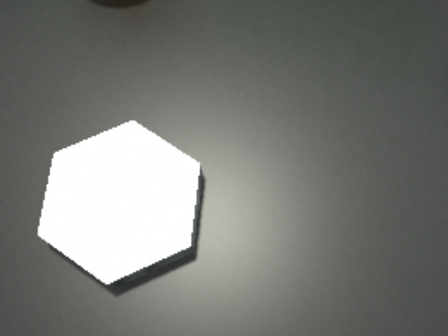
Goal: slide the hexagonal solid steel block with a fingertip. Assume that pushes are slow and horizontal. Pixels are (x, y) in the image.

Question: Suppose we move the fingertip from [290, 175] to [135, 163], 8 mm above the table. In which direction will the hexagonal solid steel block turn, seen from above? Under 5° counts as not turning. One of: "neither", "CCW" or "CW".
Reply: CCW
